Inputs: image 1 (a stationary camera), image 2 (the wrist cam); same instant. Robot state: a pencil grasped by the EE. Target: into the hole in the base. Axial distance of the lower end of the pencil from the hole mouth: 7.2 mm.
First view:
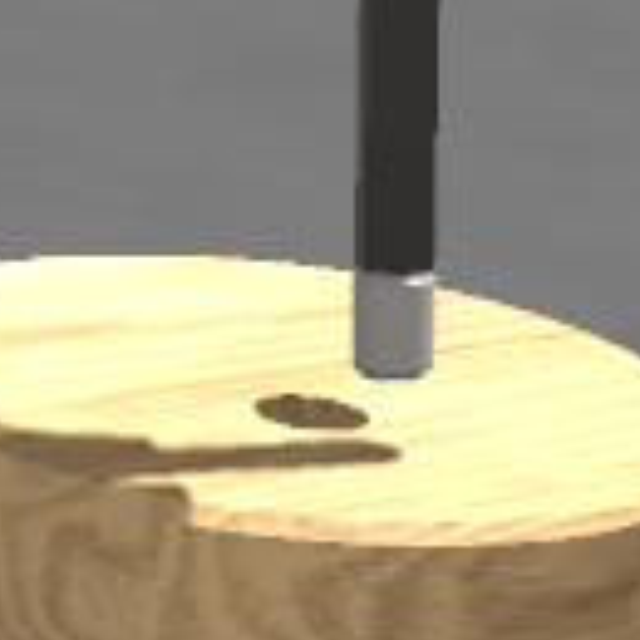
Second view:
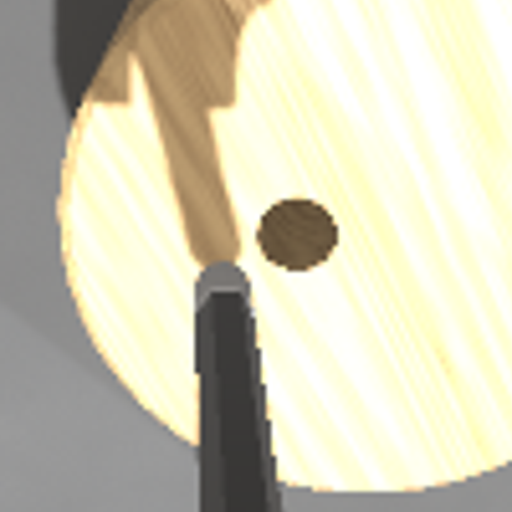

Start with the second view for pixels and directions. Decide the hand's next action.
Swing the pencil's back end 5° left and 5° farther from the camera, pivoting on its leading end. Move the pencil 10 mm right and 5 mm closer to the camera. Then slide it straight in.
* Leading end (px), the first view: (392, 374)
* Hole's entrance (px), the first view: (310, 413)
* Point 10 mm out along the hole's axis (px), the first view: (322, 312)
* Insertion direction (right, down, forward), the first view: [-0.11, 0.92, 0.38]
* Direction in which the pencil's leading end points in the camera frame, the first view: [0.00, 0.95, 0.32]
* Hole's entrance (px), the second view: (297, 235)
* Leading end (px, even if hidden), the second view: (222, 285)
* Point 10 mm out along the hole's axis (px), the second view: (297, 267)
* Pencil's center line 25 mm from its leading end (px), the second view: (229, 368)
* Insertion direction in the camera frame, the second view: [-0.01, -0.40, 0.92]
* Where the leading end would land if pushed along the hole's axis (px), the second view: (225, 262)
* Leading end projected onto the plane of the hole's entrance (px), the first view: (383, 447)

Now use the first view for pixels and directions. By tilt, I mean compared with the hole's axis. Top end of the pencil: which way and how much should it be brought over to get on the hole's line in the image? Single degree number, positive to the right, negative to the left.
6°

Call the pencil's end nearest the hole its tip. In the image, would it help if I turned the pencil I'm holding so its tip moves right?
No
